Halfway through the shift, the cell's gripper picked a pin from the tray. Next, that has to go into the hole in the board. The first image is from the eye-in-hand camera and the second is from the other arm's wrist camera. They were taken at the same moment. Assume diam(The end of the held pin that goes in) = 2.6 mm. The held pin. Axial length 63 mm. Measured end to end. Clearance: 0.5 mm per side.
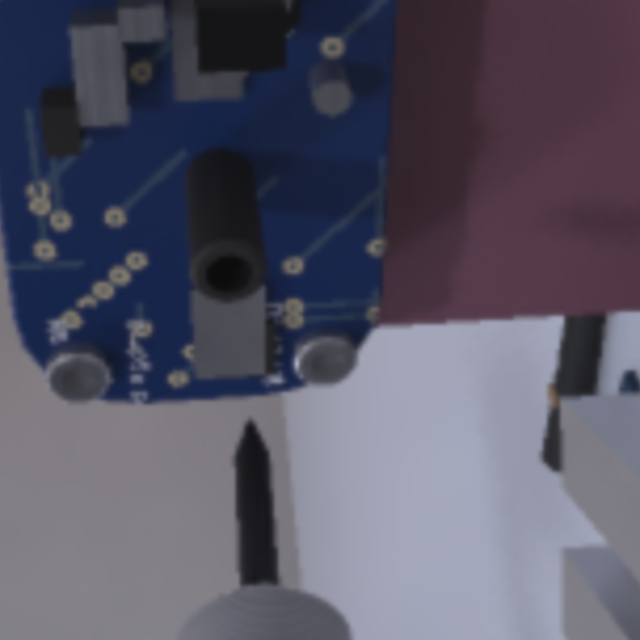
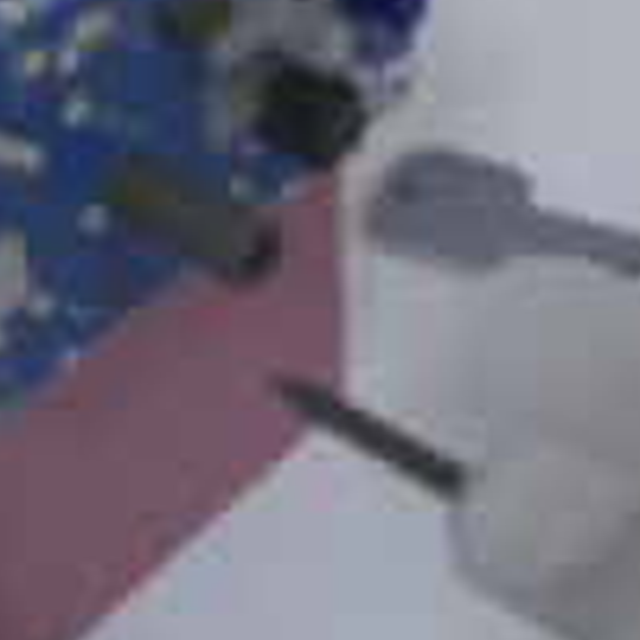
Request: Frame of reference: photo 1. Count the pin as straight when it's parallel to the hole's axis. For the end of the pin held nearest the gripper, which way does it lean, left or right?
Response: left
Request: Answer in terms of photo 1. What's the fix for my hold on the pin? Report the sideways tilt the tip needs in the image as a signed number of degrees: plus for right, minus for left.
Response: -2°
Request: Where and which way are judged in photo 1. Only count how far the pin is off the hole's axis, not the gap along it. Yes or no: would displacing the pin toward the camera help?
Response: Yes
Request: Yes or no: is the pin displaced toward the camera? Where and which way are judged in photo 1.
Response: No
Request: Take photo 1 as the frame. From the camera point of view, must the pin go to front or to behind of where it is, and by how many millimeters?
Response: To front, 8.1 mm
